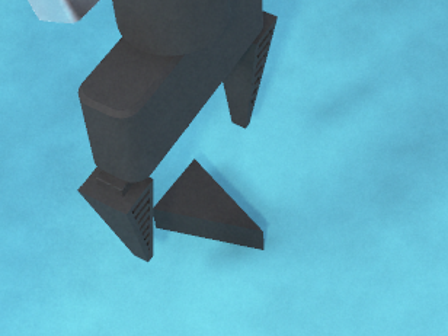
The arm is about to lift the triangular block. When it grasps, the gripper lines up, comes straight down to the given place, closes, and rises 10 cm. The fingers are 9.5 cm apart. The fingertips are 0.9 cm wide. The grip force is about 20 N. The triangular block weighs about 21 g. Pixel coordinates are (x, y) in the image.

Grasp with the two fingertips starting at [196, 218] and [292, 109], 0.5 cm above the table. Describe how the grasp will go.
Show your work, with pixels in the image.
Way in: a finger hits the triangular block at [201, 208].
Answer: A finger hits the triangular block on the way in.
